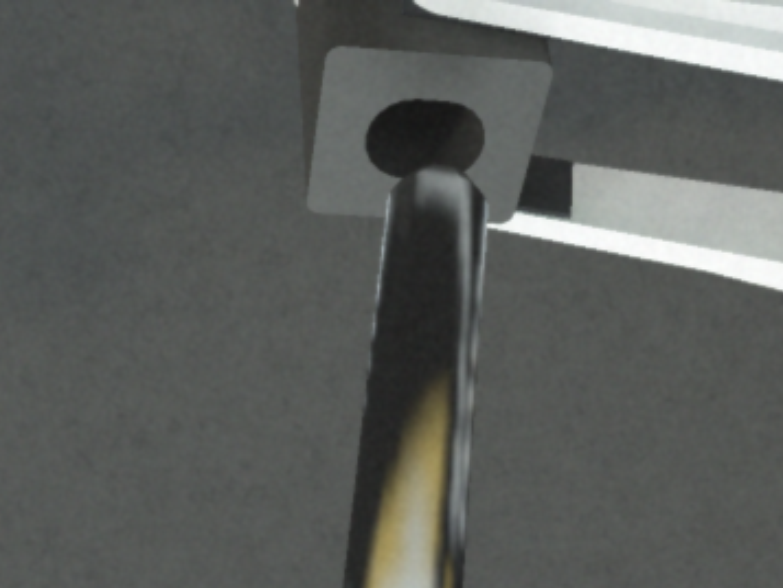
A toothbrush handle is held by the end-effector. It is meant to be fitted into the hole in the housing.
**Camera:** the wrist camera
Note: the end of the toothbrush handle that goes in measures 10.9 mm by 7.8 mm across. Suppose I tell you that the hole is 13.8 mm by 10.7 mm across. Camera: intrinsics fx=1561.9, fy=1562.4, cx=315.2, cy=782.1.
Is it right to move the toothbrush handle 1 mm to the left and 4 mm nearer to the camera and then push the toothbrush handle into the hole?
Not yet. That move goes the wrong way. Swing the toothbrush handle's tail end 8 deg to the right and 2 deg further from the camera, pivoting on its leading end. Shift the toothbrush handle 1 mm to the left and 4 mm further from the camera. Then push it straight in.

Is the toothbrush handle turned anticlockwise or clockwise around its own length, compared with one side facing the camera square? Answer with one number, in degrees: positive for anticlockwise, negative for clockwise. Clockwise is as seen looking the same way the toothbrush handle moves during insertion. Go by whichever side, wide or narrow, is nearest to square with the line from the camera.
-7

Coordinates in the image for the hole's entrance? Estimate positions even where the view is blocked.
(425, 140)

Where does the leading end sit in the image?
(439, 183)

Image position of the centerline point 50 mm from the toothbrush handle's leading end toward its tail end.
(407, 541)

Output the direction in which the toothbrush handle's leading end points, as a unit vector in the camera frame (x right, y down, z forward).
[0.10, -0.86, 0.51]

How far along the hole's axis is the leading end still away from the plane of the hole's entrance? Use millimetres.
12 mm

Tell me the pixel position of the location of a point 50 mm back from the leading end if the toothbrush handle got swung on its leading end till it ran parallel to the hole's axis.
(483, 548)

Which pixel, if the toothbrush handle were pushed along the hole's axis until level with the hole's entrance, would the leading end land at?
(431, 112)
